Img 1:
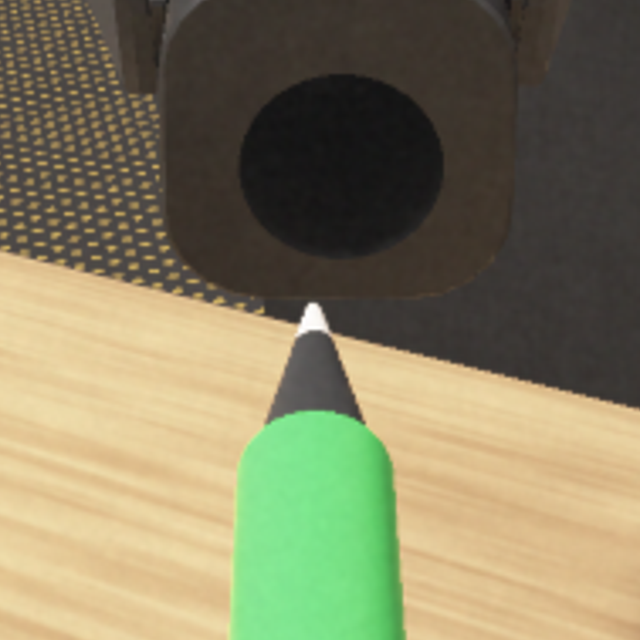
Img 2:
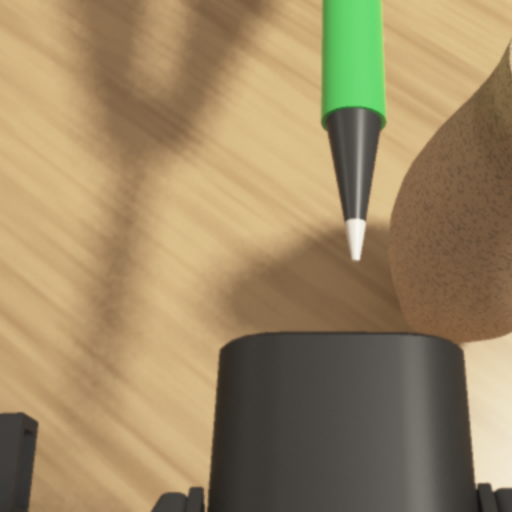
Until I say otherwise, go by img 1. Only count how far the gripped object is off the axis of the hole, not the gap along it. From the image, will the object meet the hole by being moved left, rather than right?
No
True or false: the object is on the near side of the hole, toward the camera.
False
